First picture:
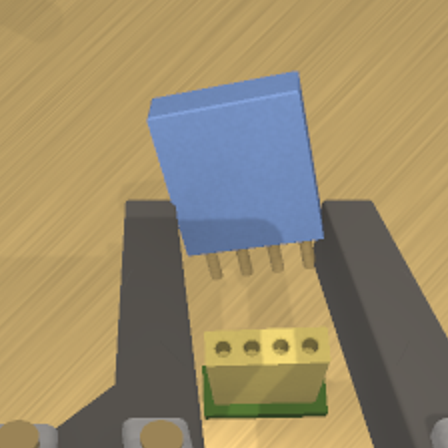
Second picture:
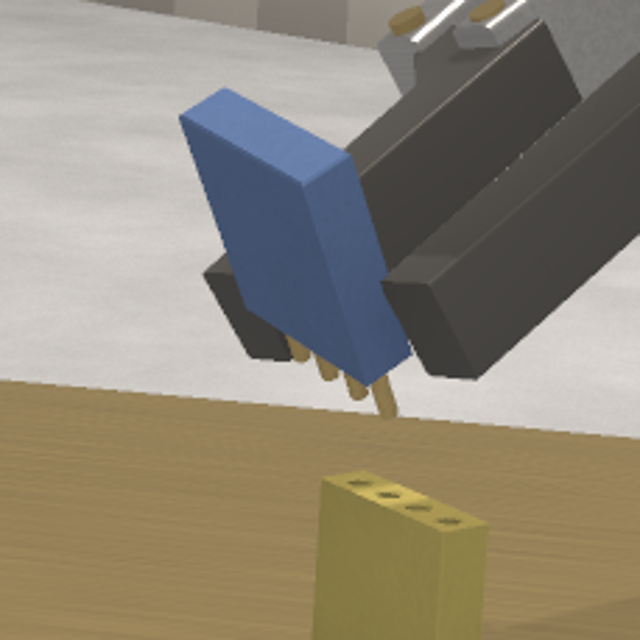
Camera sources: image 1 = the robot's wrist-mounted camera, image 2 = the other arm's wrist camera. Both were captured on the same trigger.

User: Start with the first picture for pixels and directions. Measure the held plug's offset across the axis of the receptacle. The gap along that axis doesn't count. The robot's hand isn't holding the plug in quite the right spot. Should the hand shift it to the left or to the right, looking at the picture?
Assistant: It should shift it to the right.

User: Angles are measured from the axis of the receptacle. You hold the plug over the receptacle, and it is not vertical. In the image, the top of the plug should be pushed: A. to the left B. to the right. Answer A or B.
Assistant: B

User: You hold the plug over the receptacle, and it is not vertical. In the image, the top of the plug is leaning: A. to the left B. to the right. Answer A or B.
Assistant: A

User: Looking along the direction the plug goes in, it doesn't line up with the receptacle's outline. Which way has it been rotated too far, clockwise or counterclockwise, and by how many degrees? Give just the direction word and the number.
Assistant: clockwise 2

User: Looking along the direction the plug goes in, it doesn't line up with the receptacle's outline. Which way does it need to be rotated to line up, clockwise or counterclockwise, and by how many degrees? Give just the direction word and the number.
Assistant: counterclockwise 2

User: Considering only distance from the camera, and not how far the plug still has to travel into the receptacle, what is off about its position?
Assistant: It is too far from the camera

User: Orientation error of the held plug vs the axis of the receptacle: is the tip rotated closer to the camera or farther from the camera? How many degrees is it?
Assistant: 29° closer
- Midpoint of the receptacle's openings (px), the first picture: (266, 346)
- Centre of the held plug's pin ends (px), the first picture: (262, 270)
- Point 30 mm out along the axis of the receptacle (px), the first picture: (269, 292)
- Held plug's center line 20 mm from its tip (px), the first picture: (239, 171)
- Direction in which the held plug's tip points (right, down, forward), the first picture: [0.29, 0.75, 0.59]
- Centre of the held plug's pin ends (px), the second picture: (345, 384)
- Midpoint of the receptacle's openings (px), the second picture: (402, 500)
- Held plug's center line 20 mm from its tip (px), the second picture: (296, 237)
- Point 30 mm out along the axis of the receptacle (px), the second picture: (420, 229)
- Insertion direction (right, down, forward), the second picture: [-0.05, 0.98, 0.18]
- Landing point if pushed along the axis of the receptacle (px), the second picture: (337, 512)
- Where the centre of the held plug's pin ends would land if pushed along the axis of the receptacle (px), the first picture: (261, 297)
